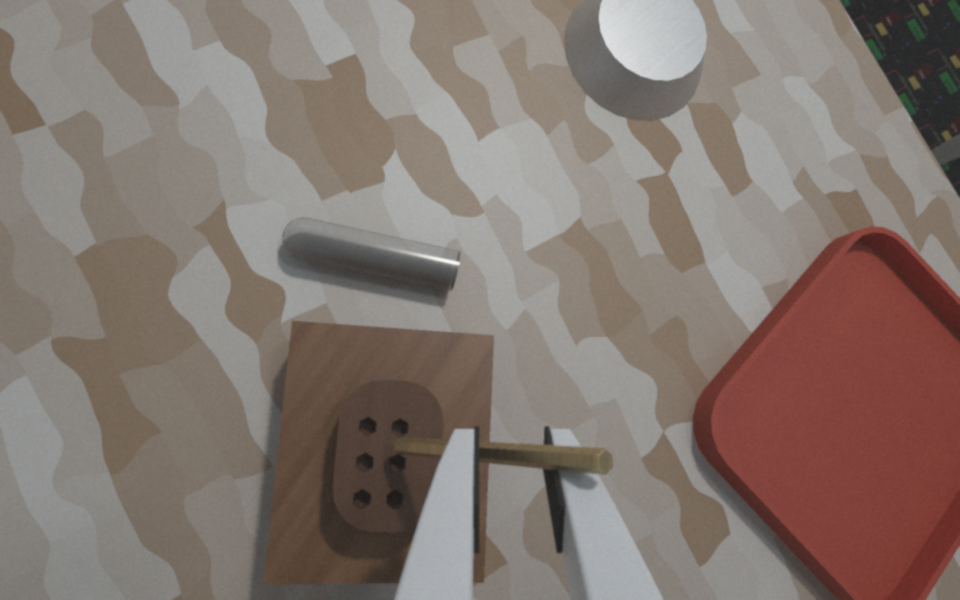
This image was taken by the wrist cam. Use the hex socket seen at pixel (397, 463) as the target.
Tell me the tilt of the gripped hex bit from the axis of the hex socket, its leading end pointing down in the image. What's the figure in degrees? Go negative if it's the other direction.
1
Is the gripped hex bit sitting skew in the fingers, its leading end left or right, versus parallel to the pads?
left
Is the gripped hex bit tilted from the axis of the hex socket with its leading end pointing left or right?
left
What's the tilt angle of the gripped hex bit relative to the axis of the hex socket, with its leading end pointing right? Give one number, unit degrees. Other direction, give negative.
-25
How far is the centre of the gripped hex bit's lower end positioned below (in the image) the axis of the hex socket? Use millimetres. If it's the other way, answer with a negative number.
-4.8
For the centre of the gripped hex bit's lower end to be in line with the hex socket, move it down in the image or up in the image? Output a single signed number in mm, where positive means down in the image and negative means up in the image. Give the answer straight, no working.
4.8
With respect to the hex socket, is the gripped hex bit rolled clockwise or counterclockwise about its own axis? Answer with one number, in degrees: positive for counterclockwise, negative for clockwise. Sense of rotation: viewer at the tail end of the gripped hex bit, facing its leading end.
3
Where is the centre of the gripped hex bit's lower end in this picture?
(400, 445)
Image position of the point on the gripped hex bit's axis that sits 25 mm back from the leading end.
(458, 450)
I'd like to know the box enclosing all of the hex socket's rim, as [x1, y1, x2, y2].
[388, 454, 406, 472]
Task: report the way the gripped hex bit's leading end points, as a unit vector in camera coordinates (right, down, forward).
[-0.60, 0.16, 0.79]
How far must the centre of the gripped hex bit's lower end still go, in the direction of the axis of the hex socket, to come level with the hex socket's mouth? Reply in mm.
Can't tell exactly from nearly end-on: about 0 to 10 mm. A side view would help.
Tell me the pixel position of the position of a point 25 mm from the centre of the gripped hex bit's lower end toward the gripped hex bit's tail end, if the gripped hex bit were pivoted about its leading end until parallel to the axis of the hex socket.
(408, 452)
